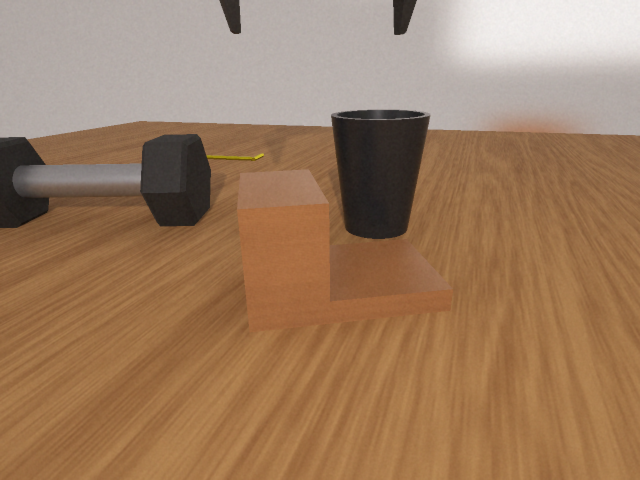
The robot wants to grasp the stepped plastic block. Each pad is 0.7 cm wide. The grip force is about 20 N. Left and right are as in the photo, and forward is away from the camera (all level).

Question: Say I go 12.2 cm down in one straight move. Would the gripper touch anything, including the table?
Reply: Yes
